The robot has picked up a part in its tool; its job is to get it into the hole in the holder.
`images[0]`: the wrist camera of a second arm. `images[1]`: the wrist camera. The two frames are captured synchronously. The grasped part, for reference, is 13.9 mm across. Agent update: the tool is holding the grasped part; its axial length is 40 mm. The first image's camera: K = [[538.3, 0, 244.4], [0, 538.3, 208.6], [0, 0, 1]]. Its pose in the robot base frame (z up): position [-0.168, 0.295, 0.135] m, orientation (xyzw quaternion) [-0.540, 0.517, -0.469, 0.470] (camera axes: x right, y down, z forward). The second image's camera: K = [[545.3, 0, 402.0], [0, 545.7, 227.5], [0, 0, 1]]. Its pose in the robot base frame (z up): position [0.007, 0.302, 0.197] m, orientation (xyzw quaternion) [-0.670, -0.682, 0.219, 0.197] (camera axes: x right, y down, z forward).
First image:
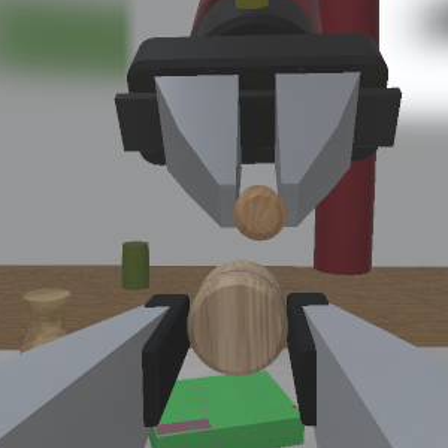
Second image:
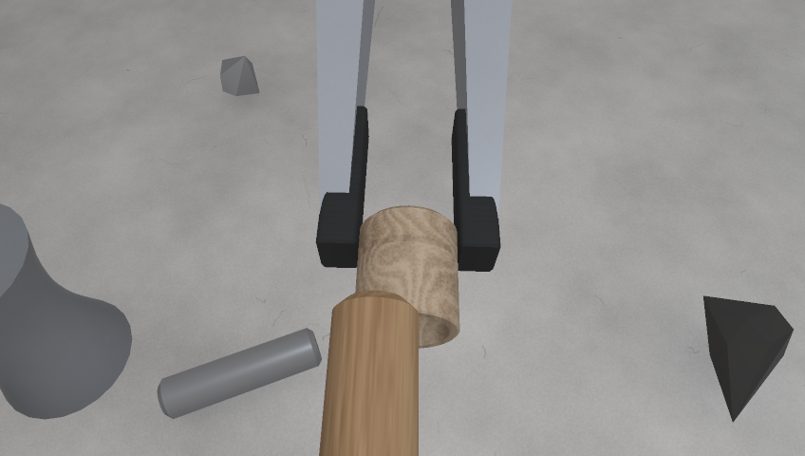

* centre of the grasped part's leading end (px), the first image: (260, 214)
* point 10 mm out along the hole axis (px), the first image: (242, 292)
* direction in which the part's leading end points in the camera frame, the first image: [-0.02, 0.06, -1.00]
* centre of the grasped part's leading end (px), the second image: (376, 303)
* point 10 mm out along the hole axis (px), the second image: (404, 382)

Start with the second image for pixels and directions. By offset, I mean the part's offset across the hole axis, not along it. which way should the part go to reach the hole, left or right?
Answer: right

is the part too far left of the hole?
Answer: yes
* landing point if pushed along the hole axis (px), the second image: (377, 284)
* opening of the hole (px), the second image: (406, 331)
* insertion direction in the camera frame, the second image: [0.02, -0.86, 0.52]
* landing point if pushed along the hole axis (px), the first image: (260, 215)

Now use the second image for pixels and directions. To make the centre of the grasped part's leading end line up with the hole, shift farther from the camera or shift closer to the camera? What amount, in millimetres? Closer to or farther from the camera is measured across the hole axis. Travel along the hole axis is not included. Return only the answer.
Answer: 21.5 mm farther

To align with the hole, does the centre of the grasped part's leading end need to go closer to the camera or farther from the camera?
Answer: farther
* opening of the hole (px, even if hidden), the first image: (240, 301)

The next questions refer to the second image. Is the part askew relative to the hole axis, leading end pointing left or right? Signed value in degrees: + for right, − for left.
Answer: 0
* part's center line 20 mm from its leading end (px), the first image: (259, 209)
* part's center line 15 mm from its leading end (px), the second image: (371, 397)
